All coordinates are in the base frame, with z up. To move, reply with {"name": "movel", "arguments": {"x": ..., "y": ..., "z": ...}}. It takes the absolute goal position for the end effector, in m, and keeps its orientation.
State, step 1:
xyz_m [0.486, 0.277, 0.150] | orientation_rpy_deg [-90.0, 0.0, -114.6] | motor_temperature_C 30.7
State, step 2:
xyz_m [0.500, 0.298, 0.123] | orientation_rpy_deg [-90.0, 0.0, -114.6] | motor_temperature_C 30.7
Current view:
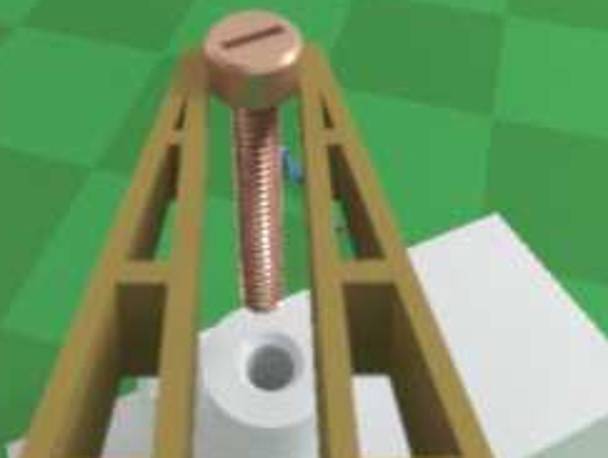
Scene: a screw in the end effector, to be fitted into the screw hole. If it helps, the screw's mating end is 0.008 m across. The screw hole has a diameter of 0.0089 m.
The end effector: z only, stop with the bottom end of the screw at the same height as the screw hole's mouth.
{"name": "movel", "arguments": {"x": 0.500, "y": 0.298, "z": 0.112}}
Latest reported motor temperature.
30.7 C
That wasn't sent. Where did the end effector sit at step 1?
[0.486, 0.277, 0.150]
